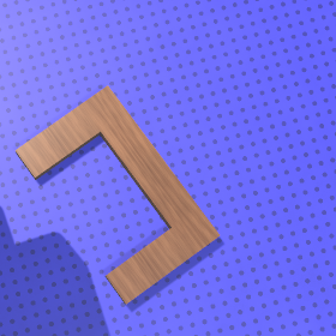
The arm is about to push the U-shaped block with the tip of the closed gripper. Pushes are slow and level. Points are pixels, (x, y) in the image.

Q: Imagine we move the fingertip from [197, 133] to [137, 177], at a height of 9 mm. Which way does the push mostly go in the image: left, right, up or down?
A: left

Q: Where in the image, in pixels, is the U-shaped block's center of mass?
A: [127, 185]

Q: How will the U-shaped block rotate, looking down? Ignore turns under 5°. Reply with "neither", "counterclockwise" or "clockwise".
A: neither
